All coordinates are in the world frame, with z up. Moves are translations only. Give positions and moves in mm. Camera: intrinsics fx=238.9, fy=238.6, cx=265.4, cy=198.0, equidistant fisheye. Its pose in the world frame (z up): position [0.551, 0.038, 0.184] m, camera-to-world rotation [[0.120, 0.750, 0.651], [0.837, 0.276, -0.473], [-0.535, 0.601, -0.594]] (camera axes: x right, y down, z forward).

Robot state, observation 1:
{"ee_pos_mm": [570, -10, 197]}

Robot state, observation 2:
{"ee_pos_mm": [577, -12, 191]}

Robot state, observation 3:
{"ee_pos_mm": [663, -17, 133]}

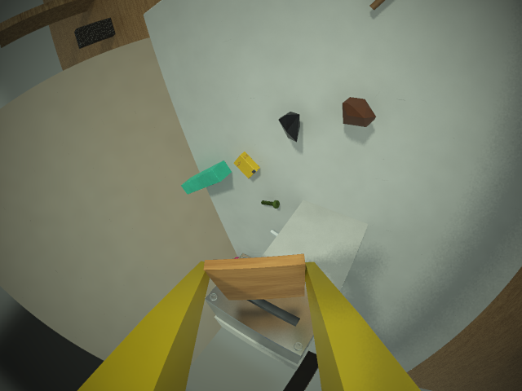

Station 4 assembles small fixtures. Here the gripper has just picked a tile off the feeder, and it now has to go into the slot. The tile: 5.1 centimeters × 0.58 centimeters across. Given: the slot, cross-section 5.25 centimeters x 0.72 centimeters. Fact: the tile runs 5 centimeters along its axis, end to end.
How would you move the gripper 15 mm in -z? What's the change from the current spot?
[0, 0, -15]
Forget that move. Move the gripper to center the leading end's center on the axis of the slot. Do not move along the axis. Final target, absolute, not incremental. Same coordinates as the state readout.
[663, -17, 134]
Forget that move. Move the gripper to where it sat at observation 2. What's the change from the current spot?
[-86, 5, 58]
